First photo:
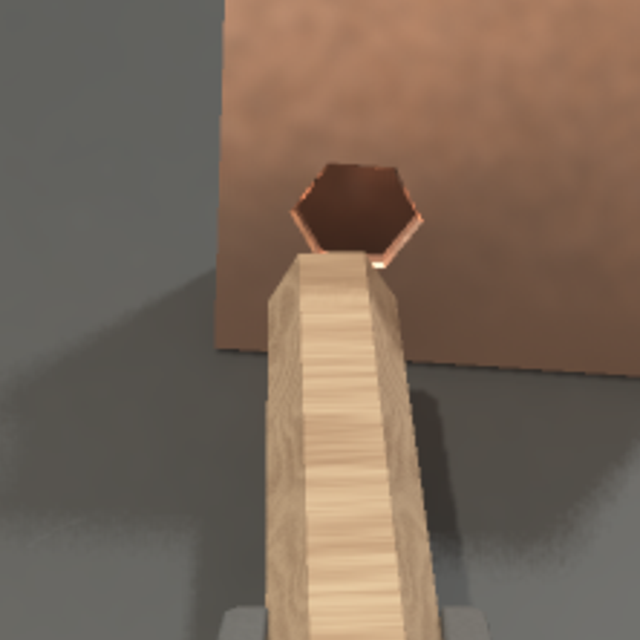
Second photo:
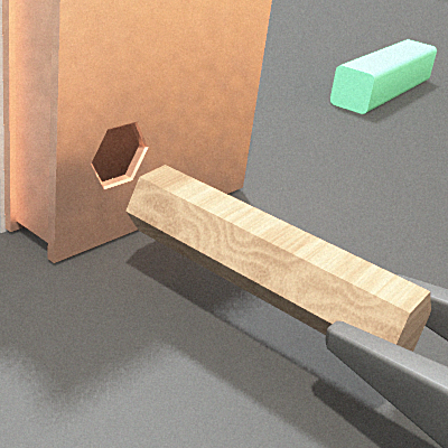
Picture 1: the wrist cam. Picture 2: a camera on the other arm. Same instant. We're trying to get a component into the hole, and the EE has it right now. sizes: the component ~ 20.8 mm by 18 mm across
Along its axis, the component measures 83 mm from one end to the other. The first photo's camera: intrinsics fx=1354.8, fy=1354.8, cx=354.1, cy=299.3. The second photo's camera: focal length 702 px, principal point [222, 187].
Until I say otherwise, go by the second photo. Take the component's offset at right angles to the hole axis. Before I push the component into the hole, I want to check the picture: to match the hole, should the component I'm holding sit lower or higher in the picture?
higher
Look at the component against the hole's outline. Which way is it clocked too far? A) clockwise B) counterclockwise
B
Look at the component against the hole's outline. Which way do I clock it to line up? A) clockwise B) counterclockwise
A
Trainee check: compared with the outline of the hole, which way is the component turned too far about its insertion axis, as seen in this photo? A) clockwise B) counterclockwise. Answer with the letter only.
B
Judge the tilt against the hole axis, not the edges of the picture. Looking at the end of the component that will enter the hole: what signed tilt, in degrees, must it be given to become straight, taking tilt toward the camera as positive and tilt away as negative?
-2°
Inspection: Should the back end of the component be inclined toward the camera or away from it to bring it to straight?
The back end should be inclined 2° toward the camera.
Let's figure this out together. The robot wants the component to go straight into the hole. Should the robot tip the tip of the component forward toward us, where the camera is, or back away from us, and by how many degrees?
Back away from us, 2 degrees.
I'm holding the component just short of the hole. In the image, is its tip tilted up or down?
Down
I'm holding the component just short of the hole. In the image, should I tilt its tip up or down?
Up
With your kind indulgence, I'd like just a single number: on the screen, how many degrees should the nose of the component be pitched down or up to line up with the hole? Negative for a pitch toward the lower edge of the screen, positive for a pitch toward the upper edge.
+2°
